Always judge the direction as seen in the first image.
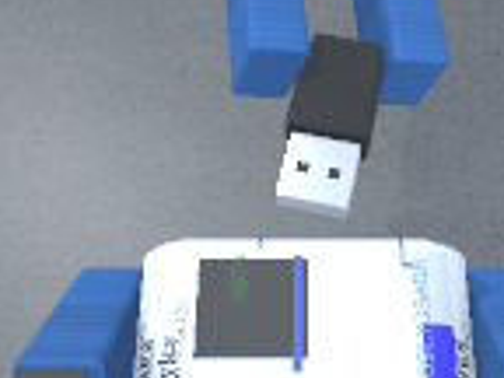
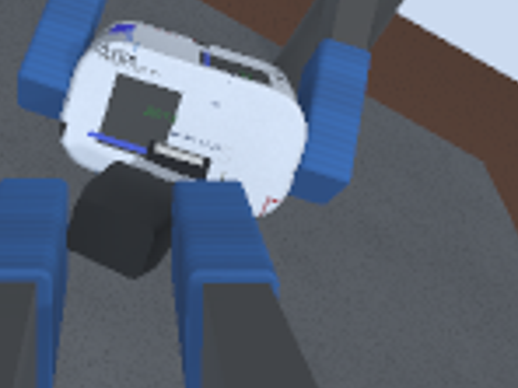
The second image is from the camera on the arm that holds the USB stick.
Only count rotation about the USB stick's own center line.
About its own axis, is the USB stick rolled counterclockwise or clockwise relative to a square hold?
counterclockwise
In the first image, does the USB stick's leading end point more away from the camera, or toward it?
toward
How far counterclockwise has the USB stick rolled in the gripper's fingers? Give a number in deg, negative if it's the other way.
+18
